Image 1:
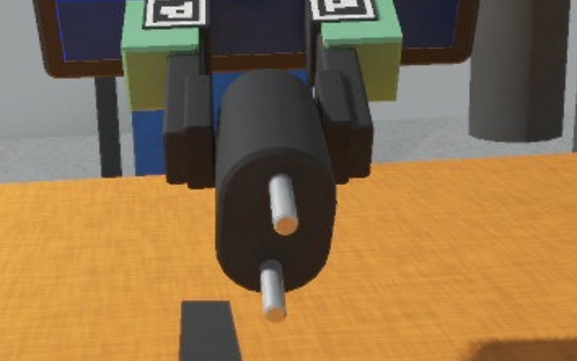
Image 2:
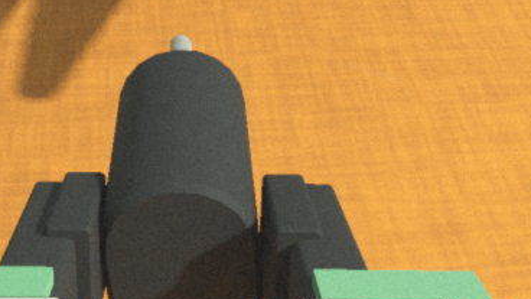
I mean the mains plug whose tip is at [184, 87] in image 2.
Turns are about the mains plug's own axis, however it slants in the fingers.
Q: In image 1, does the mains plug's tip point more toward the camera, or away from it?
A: toward
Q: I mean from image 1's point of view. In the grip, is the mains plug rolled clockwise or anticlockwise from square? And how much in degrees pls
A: 5.9° clockwise
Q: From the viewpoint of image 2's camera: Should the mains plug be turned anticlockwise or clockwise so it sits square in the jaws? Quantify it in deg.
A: 5.9° clockwise
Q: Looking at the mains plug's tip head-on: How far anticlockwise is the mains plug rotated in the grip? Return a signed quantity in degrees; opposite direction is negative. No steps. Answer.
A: -5.9
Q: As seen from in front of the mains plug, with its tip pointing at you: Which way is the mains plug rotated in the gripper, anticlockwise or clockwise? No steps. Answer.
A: clockwise
